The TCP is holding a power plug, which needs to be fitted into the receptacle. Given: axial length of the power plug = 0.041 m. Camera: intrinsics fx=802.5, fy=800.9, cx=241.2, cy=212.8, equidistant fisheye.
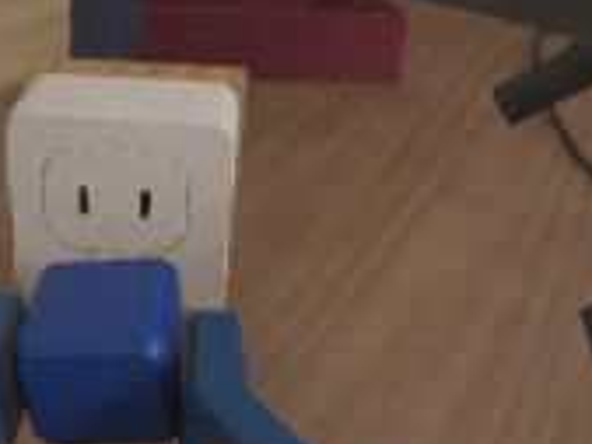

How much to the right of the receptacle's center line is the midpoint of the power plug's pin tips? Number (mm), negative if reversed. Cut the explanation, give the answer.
5.4

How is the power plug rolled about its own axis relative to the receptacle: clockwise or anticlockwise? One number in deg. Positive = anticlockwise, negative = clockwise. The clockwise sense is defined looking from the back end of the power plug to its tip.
8.4

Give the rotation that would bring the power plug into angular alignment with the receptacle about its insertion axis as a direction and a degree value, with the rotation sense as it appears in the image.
clockwise 8.4 deg

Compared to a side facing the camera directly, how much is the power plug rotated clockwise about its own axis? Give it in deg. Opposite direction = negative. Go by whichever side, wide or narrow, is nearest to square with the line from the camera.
-19.6

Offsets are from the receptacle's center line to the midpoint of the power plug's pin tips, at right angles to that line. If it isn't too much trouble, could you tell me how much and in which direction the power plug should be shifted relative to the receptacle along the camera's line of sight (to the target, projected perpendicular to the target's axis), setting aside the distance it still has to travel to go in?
5.5 mm toward the camera

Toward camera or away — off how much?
5.5 mm away from the camera.
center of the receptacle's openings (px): [114, 202]
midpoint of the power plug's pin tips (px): [127, 259]
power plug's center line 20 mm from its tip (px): [113, 321]
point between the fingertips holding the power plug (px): [107, 346]
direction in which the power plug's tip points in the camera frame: [0.01, -0.50, 0.87]
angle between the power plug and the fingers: 0.0°
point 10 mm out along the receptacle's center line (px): [106, 228]
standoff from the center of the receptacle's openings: 10.7 mm
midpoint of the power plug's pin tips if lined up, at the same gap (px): [106, 229]
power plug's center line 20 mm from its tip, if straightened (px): [113, 321]
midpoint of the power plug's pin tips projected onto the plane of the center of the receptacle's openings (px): [133, 231]
